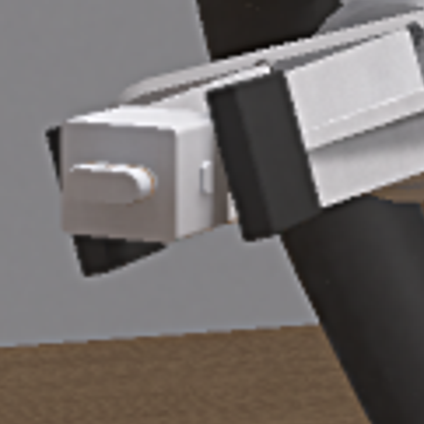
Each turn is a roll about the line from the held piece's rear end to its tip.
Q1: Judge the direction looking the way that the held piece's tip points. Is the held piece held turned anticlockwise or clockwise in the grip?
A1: anticlockwise
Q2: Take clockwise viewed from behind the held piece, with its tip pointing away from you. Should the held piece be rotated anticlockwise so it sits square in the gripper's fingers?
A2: no
